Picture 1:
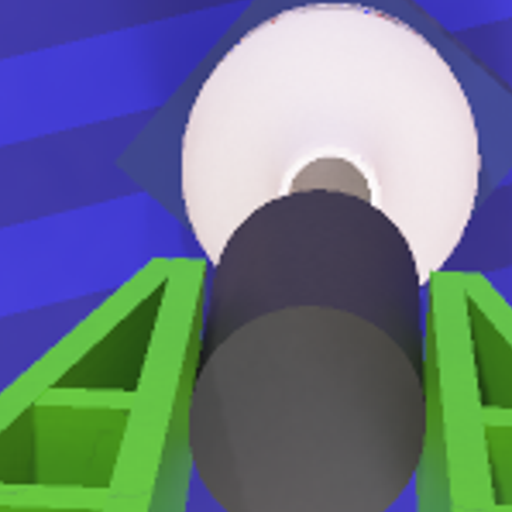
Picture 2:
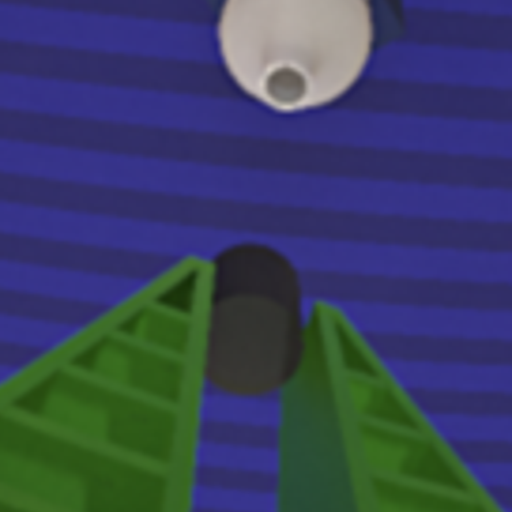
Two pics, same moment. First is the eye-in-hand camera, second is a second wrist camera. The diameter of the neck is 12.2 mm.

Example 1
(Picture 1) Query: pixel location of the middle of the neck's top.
(329, 199)
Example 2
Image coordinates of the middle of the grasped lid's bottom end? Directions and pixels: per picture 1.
(316, 289)
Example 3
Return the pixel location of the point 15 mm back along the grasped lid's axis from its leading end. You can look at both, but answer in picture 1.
(311, 369)
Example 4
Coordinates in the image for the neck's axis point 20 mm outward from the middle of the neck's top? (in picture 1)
(328, 225)
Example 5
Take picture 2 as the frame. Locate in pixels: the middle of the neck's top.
(286, 86)
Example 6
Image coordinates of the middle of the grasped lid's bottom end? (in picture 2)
(250, 288)
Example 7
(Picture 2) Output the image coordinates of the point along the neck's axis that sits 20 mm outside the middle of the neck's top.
(279, 120)
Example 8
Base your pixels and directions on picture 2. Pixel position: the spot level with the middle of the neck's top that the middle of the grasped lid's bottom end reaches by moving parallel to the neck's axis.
(283, 100)
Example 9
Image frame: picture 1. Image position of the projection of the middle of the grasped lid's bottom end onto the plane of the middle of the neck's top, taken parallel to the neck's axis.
(324, 166)
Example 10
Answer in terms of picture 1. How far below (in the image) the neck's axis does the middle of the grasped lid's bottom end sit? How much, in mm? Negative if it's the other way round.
-4
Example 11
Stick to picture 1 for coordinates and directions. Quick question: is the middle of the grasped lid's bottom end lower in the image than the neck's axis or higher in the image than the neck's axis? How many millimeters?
Higher, 4 mm
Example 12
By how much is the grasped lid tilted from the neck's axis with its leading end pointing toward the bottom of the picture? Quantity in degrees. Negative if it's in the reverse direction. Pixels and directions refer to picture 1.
-12.2
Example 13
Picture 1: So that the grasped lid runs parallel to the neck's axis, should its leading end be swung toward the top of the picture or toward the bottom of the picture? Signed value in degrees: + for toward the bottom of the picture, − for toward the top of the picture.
12.2
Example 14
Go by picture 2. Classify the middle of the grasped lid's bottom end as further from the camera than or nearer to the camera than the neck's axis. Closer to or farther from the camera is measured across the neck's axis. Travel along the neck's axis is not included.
Further
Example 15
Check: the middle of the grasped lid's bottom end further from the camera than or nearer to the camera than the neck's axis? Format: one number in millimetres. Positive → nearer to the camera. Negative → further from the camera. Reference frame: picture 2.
-4
